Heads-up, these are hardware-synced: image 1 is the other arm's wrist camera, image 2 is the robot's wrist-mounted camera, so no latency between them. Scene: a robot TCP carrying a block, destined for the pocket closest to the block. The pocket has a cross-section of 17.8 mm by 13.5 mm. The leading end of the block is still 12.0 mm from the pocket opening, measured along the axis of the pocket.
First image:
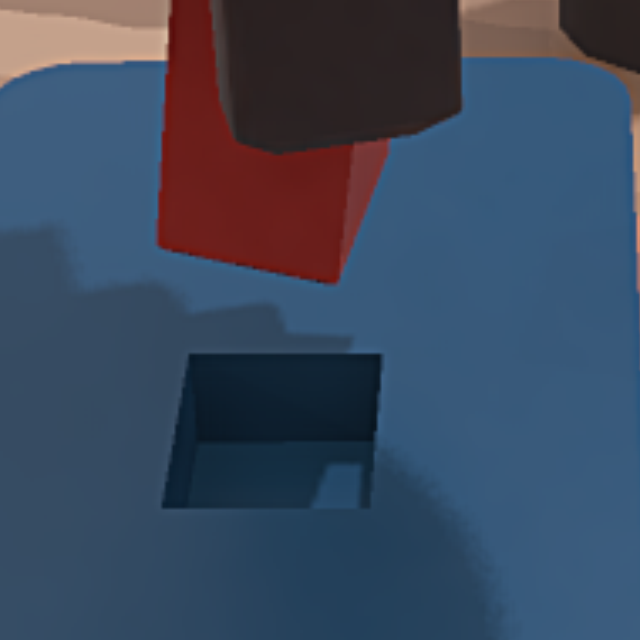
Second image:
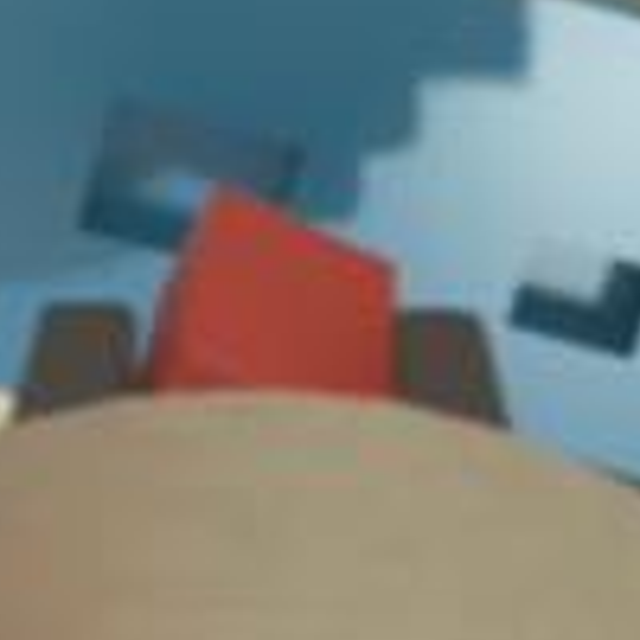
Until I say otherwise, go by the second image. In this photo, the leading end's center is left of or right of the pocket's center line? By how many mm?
Right, 8.0 mm
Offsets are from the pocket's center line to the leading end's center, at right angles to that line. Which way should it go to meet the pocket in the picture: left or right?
Left
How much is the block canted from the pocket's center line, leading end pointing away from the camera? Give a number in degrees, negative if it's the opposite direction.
-8
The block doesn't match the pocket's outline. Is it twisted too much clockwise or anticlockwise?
clockwise
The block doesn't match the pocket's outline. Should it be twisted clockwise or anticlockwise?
anticlockwise
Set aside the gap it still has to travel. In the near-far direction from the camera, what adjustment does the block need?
Move it nearer the camera.
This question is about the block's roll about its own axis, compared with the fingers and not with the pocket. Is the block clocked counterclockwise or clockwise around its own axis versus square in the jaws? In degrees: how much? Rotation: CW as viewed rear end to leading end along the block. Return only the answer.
Clockwise, 24°
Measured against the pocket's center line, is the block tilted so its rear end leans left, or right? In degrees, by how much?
Left, 4°
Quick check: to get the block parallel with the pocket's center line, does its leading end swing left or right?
Left
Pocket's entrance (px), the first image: (275, 428)
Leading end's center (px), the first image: (275, 206)
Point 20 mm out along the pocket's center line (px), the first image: (253, 161)
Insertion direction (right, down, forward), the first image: [0.03, 0.75, 0.66]
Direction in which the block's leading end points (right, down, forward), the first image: [-0.12, 0.72, 0.69]
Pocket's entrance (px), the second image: (189, 189)
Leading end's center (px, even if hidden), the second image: (276, 273)
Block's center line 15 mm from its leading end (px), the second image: (261, 388)
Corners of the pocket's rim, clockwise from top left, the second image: (113, 94), (304, 147), (262, 281), (75, 229)
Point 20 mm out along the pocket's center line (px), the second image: (175, 290)
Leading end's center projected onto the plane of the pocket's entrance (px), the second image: (276, 214)
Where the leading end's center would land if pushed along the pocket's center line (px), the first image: (286, 359)
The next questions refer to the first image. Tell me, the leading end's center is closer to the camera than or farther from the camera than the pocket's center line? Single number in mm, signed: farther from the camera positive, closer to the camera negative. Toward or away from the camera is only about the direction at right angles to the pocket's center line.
8.2
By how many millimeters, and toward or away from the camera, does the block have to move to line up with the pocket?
8.2 mm toward the camera.
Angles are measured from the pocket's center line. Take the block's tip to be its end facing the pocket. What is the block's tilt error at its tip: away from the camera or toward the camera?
The tip is off by 3° away from the camera.
